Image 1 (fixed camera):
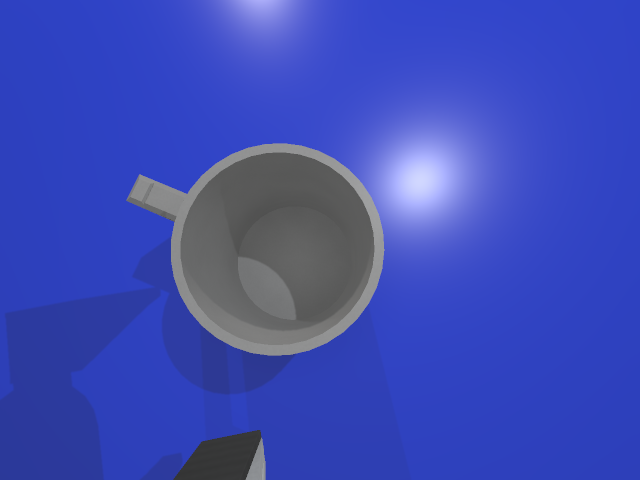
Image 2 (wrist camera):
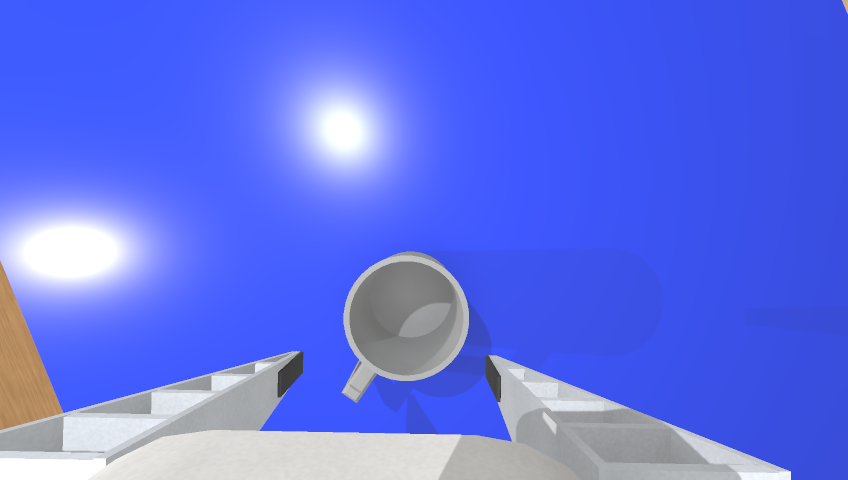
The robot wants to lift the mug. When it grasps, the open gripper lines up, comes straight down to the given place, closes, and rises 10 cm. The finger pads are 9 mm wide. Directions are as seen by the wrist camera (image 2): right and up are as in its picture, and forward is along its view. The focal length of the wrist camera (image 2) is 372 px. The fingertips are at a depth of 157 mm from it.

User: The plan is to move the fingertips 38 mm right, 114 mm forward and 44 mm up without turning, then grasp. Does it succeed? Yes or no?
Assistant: No

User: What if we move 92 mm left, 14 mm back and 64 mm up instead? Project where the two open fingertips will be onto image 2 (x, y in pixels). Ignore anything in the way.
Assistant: (53, 207) and (253, 212)

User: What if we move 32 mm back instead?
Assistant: (273, 392) and (500, 397)

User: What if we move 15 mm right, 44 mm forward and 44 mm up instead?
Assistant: (357, 253) and (499, 256)

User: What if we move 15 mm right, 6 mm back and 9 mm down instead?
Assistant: (336, 389) and (525, 393)

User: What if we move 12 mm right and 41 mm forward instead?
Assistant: (350, 336) and (494, 339)

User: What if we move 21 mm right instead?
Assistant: (352, 362) and (534, 365)

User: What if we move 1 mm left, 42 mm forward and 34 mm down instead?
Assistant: (327, 400) and (470, 403)

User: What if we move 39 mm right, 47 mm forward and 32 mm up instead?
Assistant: (402, 275) and (541, 278)
